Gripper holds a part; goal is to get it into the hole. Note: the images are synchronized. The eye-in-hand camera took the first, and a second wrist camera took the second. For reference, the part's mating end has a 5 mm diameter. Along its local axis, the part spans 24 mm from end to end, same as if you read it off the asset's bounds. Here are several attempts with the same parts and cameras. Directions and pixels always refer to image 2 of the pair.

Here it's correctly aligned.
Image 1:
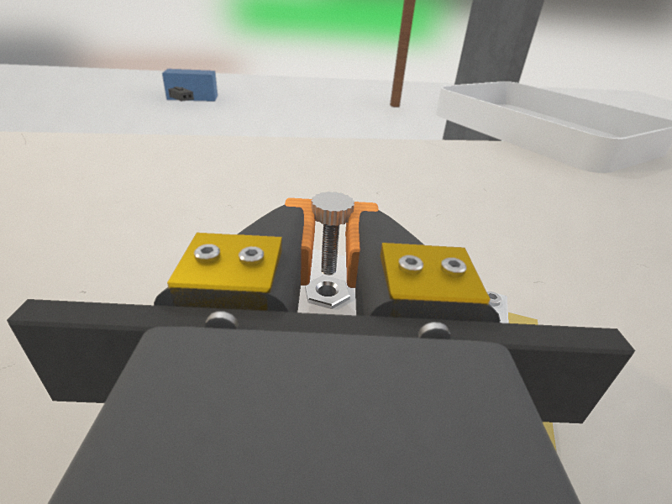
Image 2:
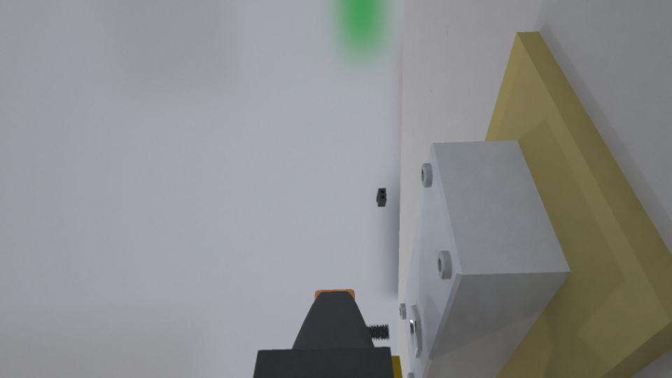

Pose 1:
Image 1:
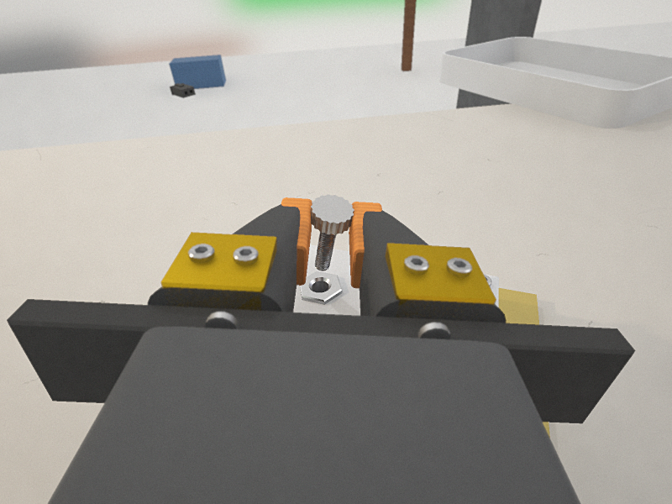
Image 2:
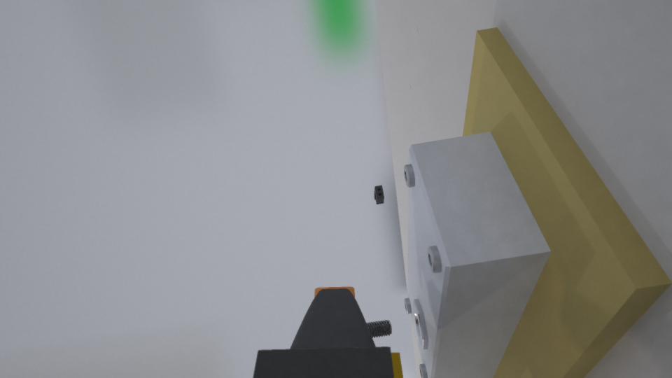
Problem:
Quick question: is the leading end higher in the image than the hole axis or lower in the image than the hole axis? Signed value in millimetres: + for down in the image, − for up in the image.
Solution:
0

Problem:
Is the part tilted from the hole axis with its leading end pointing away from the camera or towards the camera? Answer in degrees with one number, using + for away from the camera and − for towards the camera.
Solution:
14

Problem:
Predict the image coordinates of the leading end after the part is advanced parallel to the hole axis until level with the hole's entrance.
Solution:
[417, 323]

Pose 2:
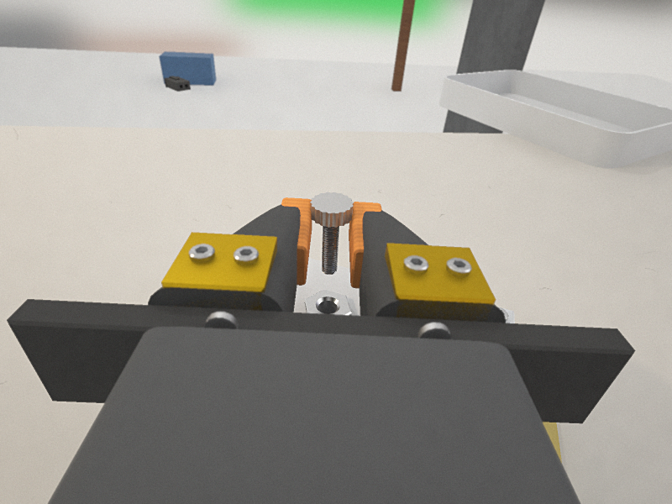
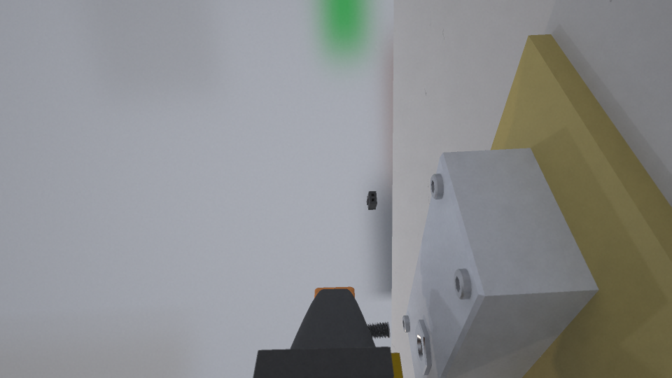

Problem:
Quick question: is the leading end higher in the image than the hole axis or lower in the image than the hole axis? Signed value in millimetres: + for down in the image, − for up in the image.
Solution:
-5

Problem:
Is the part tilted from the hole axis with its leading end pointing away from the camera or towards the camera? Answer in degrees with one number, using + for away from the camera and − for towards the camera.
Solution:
-1

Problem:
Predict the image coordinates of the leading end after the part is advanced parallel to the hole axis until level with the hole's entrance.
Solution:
[415, 328]
